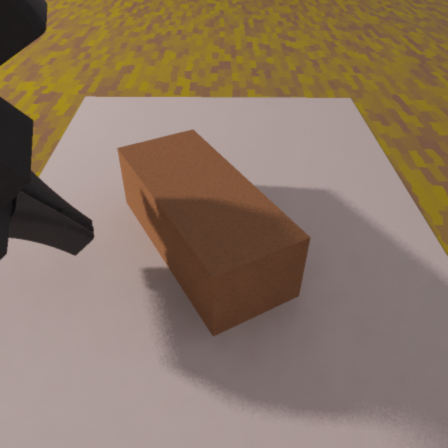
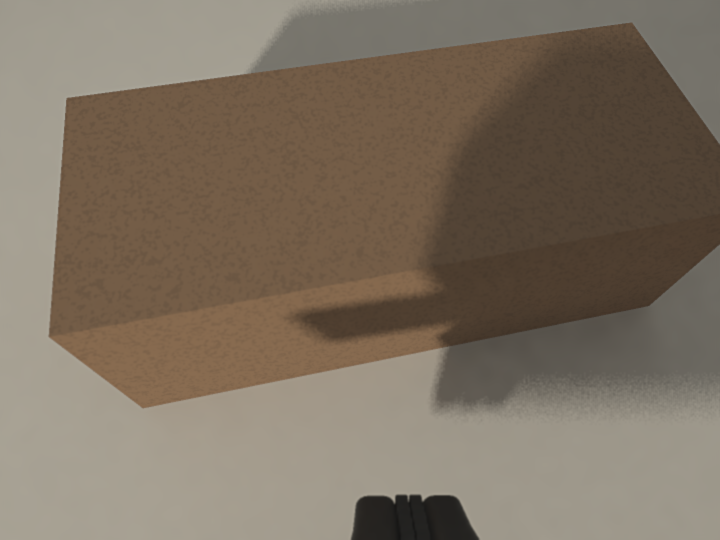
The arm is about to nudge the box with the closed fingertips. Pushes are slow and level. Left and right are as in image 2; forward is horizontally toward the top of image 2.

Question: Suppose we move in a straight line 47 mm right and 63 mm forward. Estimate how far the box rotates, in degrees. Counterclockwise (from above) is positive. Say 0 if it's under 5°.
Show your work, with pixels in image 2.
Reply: The push goes from [407, 537] to [593, 239].
In image 2, it goes mostly up.
The center of mass is at [389, 213].
The push's line passes right of the center of mass.
Pushing up, right of the center of mass, turns it counterclockwise.
Answer: 14
